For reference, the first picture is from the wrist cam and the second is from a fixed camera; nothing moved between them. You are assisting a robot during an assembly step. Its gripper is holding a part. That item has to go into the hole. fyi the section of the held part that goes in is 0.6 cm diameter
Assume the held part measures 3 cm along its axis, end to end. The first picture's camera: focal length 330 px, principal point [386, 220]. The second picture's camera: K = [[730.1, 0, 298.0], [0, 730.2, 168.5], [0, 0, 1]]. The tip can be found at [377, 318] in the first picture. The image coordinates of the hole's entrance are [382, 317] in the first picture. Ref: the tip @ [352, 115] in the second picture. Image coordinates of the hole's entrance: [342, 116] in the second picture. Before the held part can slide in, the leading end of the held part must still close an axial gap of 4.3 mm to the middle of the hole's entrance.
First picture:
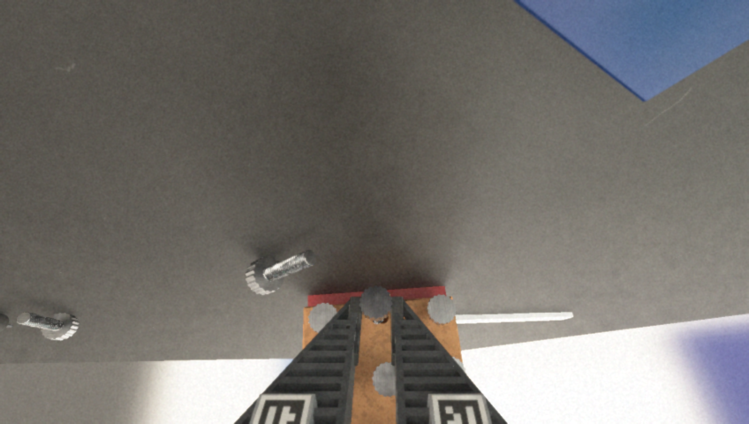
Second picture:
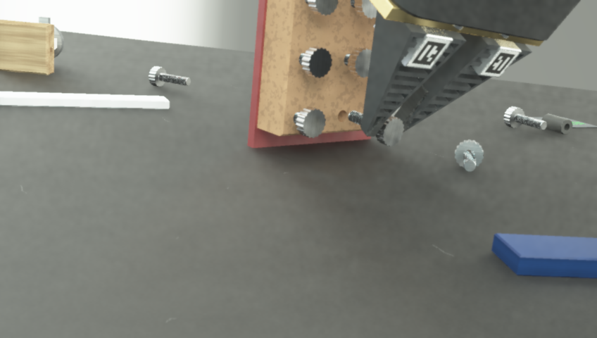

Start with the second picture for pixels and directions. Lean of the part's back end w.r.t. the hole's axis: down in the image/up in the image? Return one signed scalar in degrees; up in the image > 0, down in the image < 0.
-4
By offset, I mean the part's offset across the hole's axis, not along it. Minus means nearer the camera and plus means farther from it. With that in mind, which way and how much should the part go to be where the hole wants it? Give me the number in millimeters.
-2.5 mm
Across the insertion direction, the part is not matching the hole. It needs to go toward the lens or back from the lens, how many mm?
Toward the lens, 2.5 mm.
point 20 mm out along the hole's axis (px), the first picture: [383, 310]
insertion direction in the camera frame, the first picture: [-0.03, 0.44, 0.90]
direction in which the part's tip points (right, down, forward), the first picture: [0.00, 0.50, 0.87]
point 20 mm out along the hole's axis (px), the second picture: [368, 124]
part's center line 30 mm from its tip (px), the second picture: [393, 132]
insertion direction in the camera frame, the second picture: [-0.61, -0.25, 0.75]
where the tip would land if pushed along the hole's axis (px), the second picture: [346, 114]
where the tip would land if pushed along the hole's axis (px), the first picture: [377, 319]
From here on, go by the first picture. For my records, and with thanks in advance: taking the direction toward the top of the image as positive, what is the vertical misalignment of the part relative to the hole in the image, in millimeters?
-1.1 mm
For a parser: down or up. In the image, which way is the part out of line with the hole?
down
